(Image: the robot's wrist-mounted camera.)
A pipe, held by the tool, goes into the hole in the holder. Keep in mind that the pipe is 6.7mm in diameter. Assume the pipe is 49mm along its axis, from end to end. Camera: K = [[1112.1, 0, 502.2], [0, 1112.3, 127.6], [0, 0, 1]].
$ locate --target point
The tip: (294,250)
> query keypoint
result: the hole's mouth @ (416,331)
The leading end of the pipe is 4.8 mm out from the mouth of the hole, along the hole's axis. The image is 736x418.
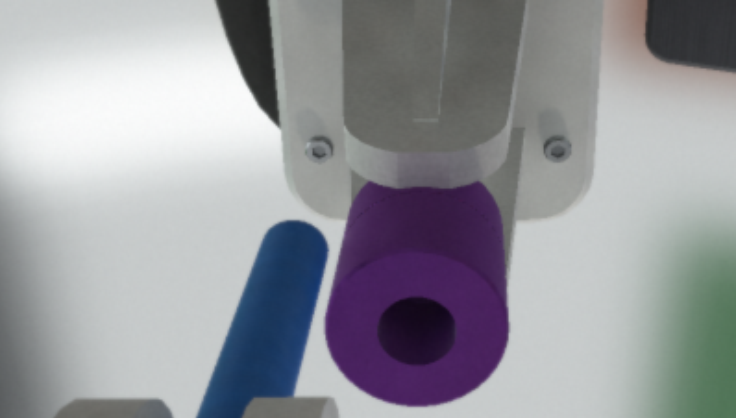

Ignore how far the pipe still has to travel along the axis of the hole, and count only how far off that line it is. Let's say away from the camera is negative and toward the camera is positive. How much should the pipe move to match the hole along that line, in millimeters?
-10.0 mm
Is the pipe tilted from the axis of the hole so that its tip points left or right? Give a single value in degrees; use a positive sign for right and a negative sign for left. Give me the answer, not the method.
0
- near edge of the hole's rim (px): (424,297)
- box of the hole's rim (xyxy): [377, 297, 456, 365]
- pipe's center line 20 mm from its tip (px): (260,362)
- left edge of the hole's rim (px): (377,325)
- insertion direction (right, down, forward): [-0.03, -0.37, 0.93]
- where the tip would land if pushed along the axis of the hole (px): (301,228)
